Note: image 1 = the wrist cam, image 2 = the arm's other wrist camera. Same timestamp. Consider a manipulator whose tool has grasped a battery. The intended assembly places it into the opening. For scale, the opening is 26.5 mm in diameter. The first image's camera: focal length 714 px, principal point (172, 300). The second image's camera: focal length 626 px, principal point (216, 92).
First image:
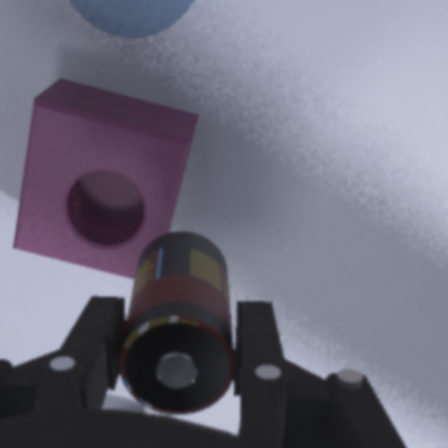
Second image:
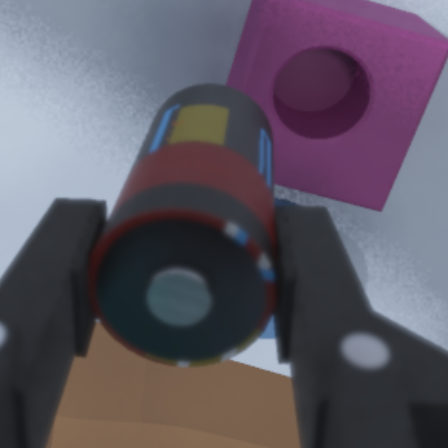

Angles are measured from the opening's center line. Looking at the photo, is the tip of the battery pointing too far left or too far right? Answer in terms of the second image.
It's pointing too far right.
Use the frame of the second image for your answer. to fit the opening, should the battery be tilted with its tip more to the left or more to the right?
left
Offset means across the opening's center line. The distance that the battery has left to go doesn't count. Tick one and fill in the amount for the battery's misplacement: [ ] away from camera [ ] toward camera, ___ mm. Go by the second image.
Toward camera, 10.3 mm
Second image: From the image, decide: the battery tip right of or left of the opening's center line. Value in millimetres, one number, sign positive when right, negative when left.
-27.7
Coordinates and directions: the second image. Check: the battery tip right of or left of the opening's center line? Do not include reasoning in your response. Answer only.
left
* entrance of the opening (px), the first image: (104, 210)
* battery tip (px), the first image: (181, 273)
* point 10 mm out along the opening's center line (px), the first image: (99, 221)
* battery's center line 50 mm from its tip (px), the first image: (176, 368)
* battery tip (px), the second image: (211, 141)
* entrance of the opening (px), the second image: (322, 96)
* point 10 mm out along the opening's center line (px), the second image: (327, 109)
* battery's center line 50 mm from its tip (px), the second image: (179, 293)
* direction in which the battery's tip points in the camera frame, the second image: [0.08, -0.34, 0.94]
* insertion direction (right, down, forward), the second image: [0.02, -0.34, 0.94]
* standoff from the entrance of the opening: 39.7 mm
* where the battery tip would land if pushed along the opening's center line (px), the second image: (214, 80)
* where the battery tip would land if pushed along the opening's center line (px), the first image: (192, 222)
